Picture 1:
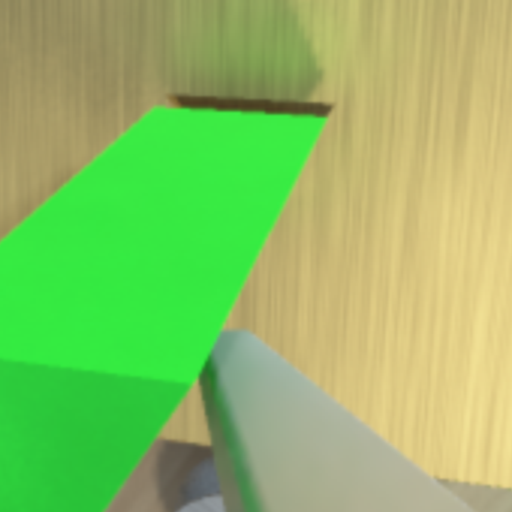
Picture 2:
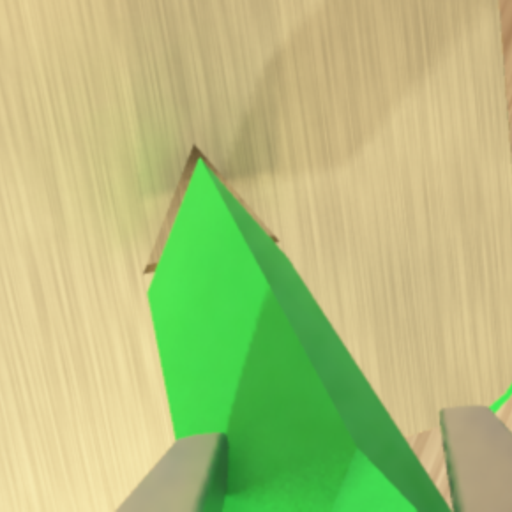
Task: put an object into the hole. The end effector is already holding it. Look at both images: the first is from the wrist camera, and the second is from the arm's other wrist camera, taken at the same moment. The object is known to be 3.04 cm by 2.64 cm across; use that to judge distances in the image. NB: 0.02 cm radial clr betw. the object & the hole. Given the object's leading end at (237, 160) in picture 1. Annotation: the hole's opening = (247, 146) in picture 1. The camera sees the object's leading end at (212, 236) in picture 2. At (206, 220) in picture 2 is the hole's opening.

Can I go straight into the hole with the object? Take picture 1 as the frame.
Yes. It's lined up and straight, so push it straight in.
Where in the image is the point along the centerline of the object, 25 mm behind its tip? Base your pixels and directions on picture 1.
(208, 202)
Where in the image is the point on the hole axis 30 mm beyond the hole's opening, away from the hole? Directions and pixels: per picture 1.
(214, 193)
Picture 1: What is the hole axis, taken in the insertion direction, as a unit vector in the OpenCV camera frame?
[0.30, -0.30, 0.91]
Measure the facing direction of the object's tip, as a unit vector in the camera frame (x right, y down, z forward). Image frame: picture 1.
[0.30, -0.30, 0.90]
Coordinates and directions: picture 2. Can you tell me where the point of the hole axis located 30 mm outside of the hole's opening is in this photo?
(229, 272)
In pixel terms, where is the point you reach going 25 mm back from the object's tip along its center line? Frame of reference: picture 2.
(233, 283)
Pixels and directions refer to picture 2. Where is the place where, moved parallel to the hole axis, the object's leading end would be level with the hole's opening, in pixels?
(206, 220)
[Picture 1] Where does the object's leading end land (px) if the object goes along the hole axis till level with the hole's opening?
(247, 146)
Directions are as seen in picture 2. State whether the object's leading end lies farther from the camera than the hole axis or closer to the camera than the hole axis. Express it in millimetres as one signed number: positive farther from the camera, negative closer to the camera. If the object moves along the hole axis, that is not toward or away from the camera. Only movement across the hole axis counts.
0.0
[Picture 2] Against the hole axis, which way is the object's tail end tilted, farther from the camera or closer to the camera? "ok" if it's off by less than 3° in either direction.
ok
